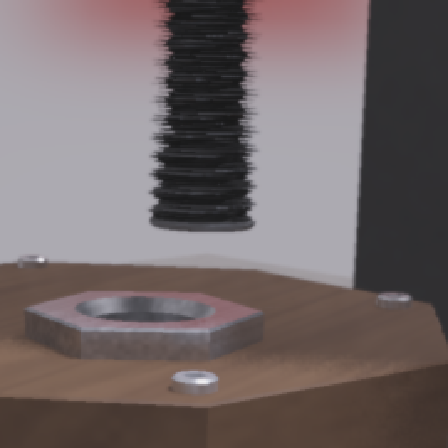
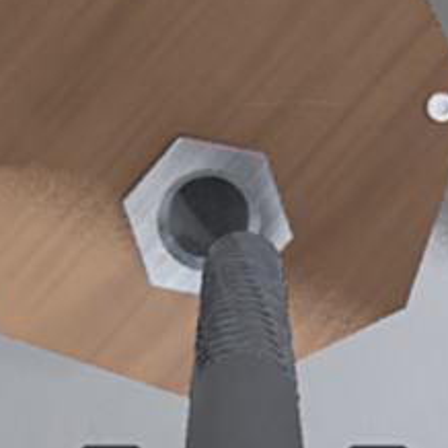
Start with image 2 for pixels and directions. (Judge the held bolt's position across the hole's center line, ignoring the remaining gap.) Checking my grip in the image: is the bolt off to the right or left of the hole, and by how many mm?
Right, 7.5 mm

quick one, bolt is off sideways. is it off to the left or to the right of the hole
to the right

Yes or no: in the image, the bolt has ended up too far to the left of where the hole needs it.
No

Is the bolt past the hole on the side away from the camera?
Yes

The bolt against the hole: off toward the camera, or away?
away
